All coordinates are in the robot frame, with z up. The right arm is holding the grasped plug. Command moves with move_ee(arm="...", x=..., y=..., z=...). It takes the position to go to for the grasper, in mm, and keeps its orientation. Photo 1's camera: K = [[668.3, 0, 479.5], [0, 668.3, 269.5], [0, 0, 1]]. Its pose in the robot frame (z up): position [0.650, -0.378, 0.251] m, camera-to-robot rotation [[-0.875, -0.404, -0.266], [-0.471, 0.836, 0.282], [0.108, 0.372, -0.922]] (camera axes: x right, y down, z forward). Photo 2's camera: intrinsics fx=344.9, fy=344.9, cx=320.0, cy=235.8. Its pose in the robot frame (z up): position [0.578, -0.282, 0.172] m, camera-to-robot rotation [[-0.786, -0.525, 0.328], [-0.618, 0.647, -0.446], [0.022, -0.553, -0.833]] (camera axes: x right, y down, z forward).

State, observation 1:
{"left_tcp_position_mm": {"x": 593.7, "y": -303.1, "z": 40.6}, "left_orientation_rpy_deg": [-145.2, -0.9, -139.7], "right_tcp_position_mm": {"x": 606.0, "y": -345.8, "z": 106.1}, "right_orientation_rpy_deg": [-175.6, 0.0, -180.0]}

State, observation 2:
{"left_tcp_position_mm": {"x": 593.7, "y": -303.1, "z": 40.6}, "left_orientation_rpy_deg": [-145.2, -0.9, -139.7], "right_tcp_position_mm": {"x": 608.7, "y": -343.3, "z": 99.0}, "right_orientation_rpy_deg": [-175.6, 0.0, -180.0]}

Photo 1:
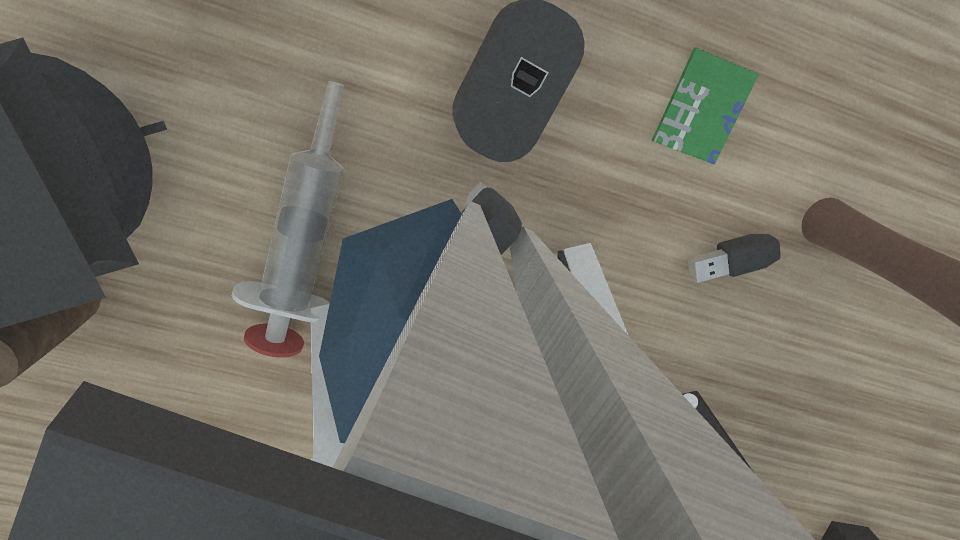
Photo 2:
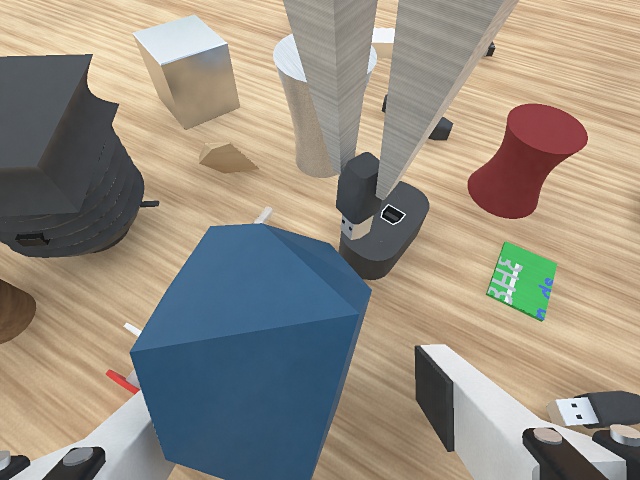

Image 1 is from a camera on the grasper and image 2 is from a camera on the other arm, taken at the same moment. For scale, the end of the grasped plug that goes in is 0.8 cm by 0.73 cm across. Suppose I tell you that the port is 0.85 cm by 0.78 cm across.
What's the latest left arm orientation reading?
[-145.2, -0.9, -139.7]
